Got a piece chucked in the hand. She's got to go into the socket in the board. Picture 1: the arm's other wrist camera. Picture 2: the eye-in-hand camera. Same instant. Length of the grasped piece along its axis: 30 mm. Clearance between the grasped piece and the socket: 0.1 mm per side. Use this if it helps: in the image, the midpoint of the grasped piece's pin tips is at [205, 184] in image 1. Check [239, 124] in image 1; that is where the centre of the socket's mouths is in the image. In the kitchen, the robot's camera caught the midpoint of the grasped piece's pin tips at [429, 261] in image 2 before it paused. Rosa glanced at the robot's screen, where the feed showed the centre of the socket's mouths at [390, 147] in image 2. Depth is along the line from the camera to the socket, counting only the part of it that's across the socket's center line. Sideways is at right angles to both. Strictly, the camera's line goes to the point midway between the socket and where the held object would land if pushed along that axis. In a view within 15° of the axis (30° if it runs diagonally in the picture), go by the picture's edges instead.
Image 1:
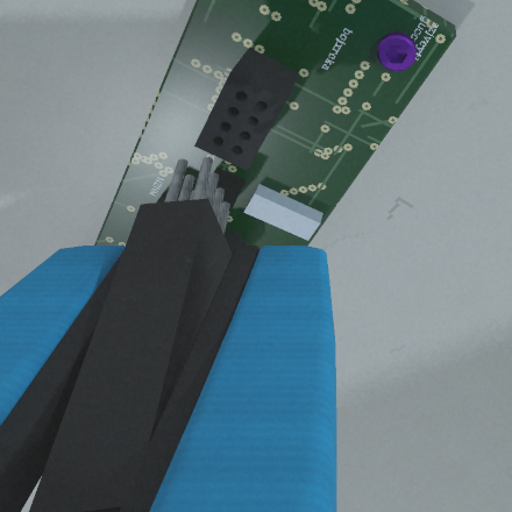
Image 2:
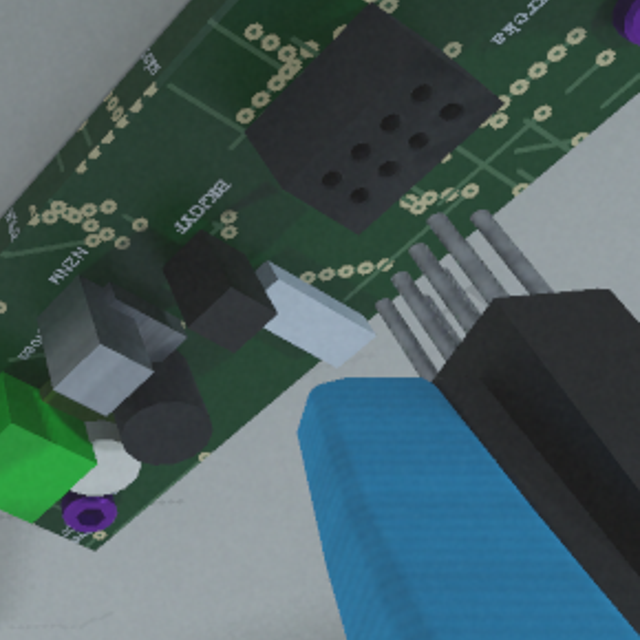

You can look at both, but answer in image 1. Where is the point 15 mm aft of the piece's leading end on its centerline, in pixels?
[171, 317]
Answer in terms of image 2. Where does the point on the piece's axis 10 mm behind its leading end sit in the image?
[540, 416]
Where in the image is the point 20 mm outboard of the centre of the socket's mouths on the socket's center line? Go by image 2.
[598, 374]
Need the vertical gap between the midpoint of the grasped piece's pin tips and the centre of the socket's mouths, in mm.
8.7
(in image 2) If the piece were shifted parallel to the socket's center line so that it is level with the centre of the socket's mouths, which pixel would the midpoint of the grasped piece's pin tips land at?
[360, 177]
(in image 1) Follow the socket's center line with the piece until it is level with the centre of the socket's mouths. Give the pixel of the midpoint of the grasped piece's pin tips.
[231, 140]
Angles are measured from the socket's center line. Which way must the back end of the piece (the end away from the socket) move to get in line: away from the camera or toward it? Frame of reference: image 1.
Toward it
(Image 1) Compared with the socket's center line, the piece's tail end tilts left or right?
right
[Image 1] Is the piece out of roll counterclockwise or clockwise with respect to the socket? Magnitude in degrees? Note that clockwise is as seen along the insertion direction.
32.0° counterclockwise
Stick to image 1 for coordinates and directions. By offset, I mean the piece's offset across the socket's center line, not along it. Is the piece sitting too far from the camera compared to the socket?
Yes
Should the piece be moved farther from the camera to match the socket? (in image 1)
No
